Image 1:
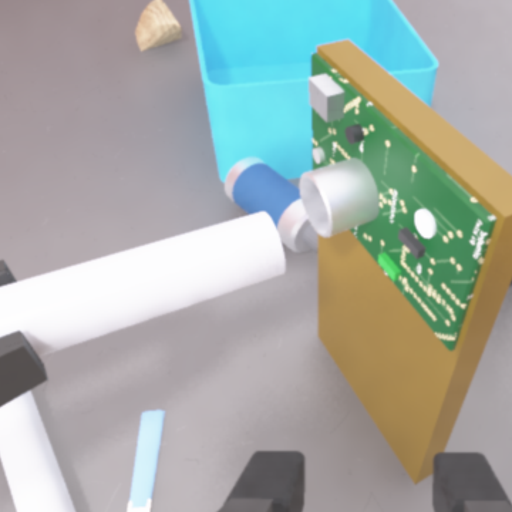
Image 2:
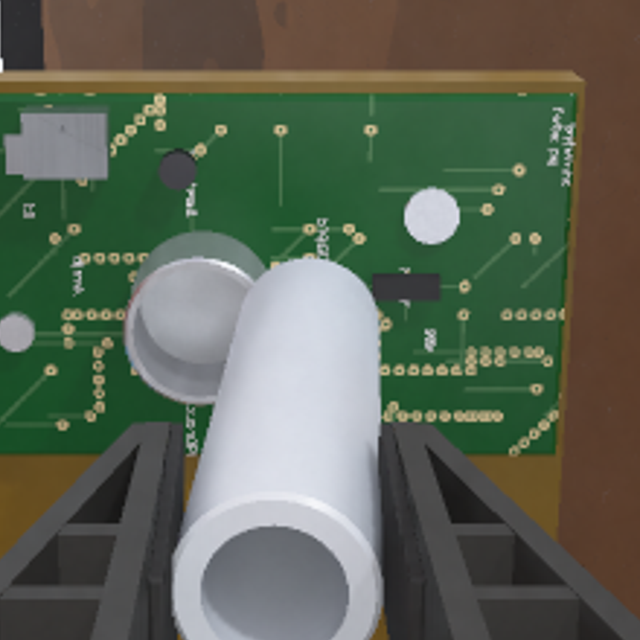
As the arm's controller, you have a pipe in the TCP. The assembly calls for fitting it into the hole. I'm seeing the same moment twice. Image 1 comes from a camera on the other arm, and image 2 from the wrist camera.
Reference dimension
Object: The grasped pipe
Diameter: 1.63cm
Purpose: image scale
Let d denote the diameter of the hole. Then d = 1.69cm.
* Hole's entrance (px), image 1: (314, 206)
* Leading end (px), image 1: (272, 242)
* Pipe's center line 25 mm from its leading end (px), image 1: (171, 274)
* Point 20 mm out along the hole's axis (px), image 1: (249, 228)
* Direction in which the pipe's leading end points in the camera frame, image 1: [0.87, -0.31, 0.38]
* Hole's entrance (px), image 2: (199, 333)
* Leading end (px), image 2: (309, 326)
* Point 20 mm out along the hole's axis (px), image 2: (193, 379)
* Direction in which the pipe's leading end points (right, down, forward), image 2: [0.06, -0.35, 0.94]
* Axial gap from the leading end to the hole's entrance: 18.8 mm
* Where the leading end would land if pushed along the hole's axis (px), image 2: (305, 287)
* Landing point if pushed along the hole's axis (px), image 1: (337, 219)

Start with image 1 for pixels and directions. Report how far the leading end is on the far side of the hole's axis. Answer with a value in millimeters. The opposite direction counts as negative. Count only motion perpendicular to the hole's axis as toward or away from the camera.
-13.7

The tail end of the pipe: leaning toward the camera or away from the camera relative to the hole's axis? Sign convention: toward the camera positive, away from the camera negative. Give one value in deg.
-2

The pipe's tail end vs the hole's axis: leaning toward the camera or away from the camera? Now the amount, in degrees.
2° away

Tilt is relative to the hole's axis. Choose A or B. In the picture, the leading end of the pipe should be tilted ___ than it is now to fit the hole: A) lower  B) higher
B

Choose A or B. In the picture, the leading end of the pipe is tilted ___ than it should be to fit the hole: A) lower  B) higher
A
